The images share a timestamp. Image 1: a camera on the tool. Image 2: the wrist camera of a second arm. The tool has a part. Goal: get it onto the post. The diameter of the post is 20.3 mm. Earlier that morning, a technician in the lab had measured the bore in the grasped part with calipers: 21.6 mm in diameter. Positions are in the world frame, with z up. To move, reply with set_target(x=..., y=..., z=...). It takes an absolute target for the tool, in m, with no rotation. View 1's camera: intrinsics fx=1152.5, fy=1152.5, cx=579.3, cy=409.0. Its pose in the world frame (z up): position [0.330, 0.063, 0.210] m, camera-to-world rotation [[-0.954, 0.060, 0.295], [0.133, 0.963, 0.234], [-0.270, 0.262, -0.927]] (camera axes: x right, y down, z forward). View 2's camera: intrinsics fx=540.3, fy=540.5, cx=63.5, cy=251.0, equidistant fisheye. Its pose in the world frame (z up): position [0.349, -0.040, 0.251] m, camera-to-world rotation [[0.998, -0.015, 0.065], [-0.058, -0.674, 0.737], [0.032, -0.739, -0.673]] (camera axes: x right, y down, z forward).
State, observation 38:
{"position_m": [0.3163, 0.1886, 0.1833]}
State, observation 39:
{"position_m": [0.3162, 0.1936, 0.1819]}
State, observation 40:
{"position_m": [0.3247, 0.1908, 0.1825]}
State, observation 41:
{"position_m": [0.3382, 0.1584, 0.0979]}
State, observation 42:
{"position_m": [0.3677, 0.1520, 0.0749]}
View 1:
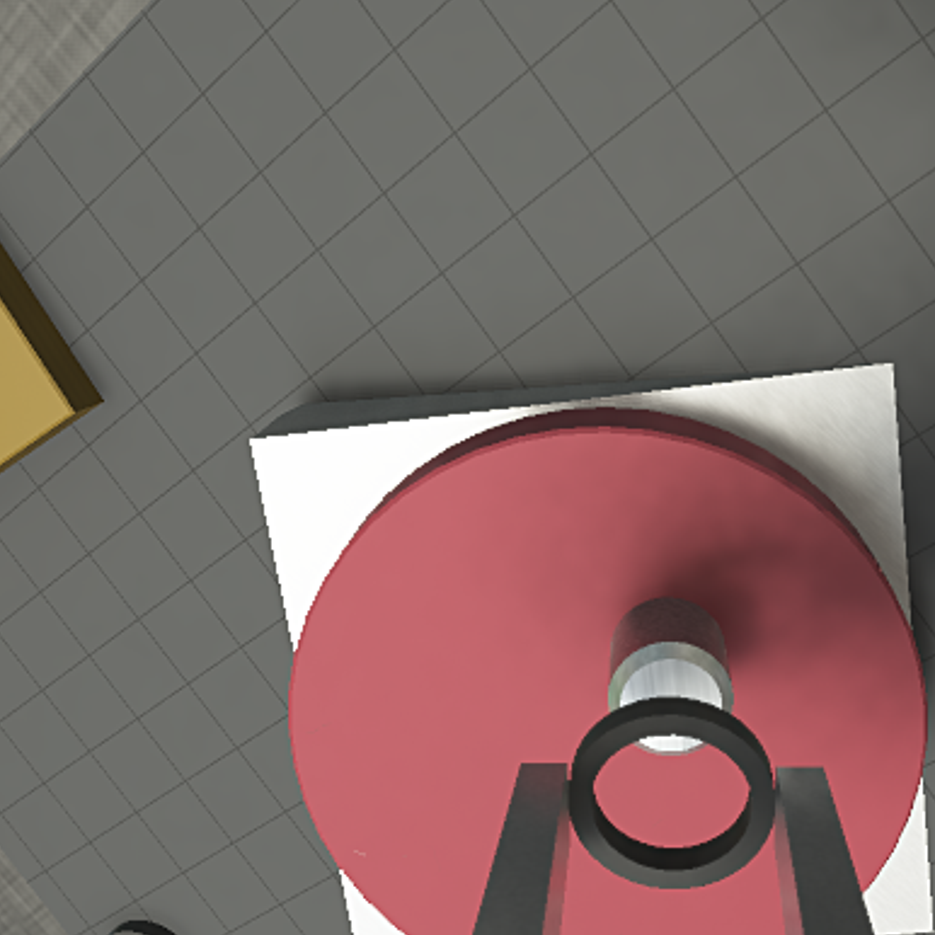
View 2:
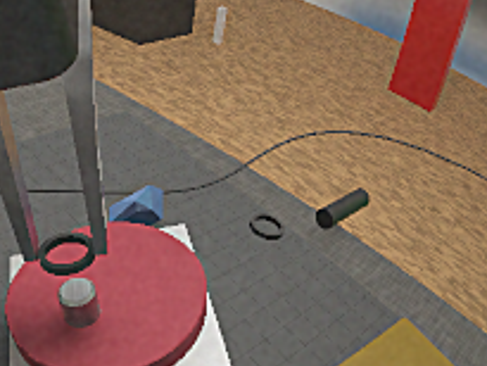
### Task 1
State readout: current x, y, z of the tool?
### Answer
[0.3677, 0.1520, 0.0749]
